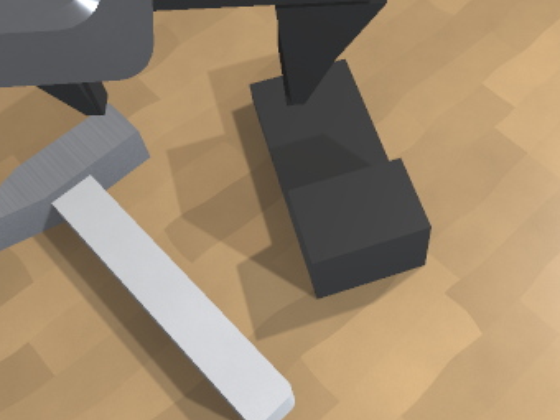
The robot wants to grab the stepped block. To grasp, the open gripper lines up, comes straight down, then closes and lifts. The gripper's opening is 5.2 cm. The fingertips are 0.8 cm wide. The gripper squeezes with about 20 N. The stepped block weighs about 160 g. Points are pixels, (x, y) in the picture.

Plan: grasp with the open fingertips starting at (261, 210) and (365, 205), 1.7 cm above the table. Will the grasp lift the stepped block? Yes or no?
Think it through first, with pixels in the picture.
Way in: a finger hits the stepped block at (368, 187).
Answer: No
